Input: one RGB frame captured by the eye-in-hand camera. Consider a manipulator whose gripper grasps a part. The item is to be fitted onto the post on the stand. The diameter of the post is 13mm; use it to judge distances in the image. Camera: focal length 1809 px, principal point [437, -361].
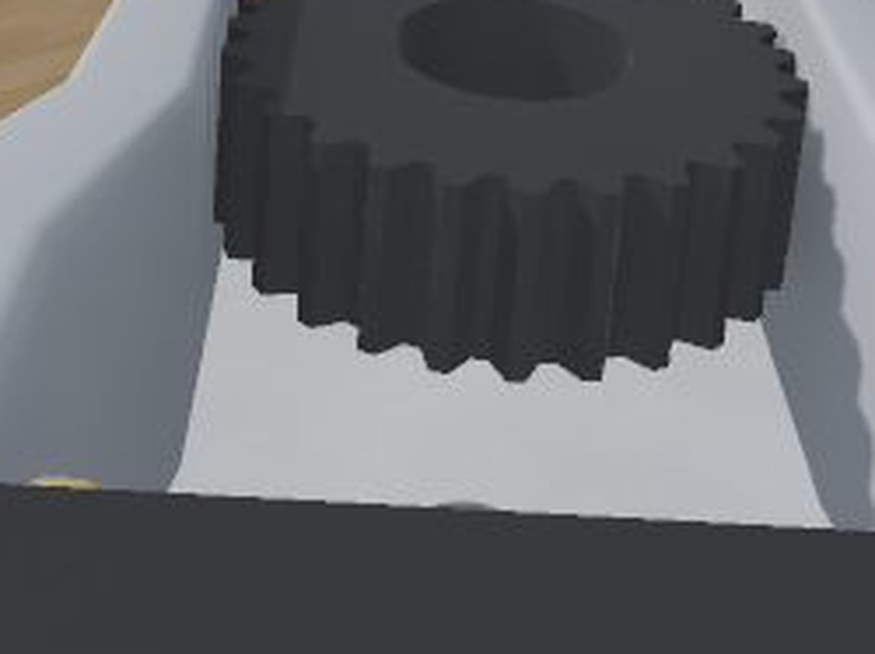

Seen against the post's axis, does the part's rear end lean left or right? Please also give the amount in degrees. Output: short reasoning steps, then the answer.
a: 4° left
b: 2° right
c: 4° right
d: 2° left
Bottom at [499, 207]
10 mm back along its center line: [512, 57]
If it were straight, that would be at [524, 58]
The difference has a component of 11.8 px left
At about 16.54 px/mm, that's 11.8 / 16.54 = 0.7 mm
Its rear end leans asin(0.7 / 10) = 4° that way, so its bottom points right
Answer: a
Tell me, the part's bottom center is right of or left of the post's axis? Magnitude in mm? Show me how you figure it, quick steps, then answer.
Bottom at [499, 207], post at [474, 548]
Gap along the axis ≈ 24.1 mm
Pushed straight on, it lands at [442, 544]
Its miss has a component of 31.8 px left
Scale that way ≈ 15.57 px/mm
Offset = 31.8 / 15.57 = 2.0 mm
Answer: 2.0 mm left
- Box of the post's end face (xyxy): [406, 501, 542, 599]
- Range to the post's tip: 13.1 cm
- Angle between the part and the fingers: 90°
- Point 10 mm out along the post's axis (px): [497, 412]
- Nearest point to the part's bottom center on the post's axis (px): [531, 212]
